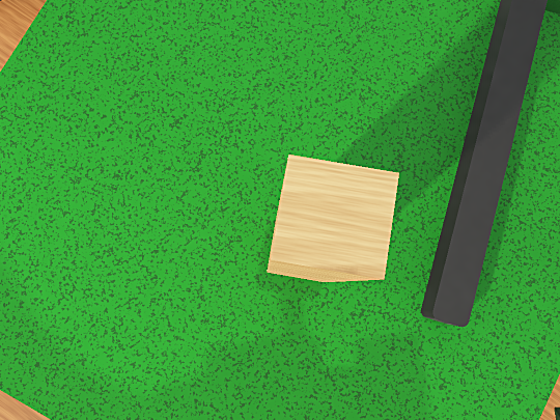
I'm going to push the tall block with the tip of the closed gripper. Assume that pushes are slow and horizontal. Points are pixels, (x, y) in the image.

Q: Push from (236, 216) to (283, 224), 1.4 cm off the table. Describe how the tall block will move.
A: It slides, and turns clockwise by about 15° (seen from above).
